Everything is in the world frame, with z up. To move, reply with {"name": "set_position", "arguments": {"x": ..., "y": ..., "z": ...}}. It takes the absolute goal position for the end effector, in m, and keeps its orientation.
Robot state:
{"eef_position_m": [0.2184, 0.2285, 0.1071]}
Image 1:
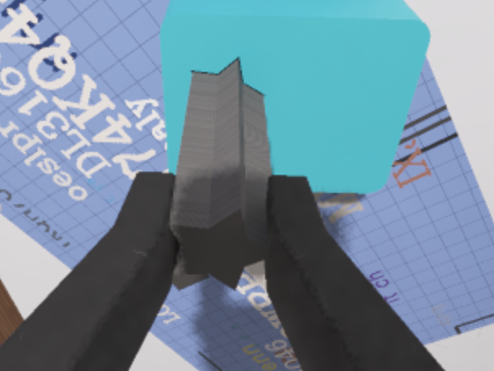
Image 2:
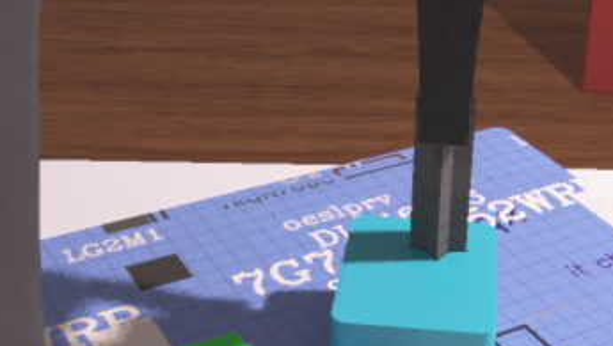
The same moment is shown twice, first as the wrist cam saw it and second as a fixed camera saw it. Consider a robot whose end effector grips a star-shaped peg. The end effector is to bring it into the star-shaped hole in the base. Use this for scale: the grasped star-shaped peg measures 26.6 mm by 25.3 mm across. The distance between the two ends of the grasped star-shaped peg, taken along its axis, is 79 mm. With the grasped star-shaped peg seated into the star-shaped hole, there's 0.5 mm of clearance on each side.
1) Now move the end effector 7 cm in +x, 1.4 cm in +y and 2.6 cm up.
{"name": "set_position", "arguments": {"x": 0.2884, "y": 0.2425, "z": 0.1331}}
